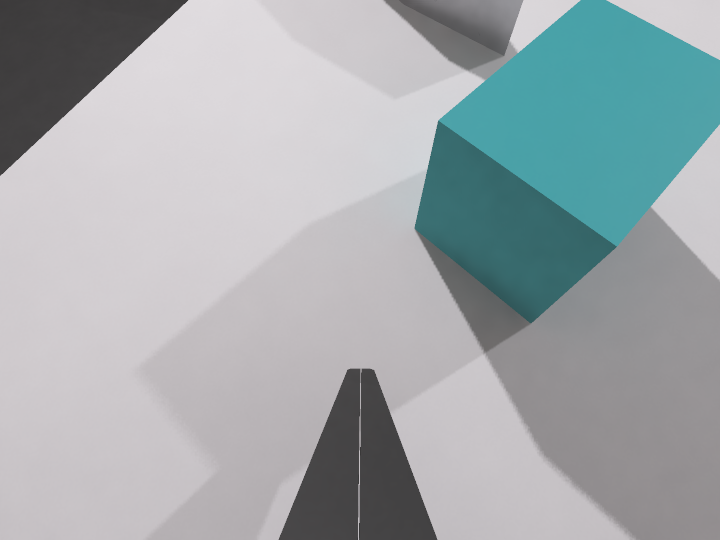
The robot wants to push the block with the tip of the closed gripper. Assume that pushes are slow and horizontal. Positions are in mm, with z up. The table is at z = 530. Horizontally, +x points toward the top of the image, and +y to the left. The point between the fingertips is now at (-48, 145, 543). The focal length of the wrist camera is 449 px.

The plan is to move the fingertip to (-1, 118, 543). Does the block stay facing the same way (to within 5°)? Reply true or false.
false

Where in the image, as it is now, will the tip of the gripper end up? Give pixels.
(458, 204)
